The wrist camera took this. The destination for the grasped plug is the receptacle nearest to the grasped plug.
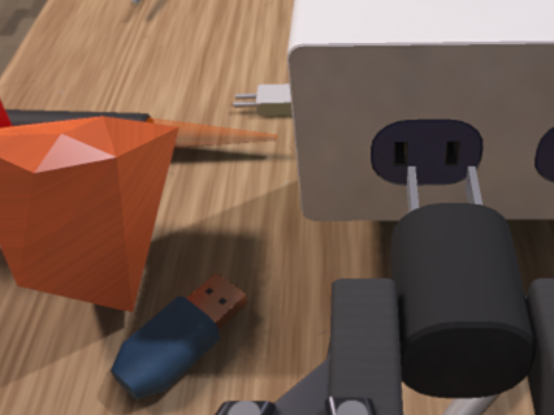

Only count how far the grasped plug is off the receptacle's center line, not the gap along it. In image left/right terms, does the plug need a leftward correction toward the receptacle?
Yes
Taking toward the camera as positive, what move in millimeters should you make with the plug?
-10.7 mm
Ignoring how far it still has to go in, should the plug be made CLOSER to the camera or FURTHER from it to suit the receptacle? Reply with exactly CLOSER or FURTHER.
FURTHER
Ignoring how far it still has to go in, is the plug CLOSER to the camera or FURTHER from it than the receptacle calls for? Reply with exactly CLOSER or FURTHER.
CLOSER
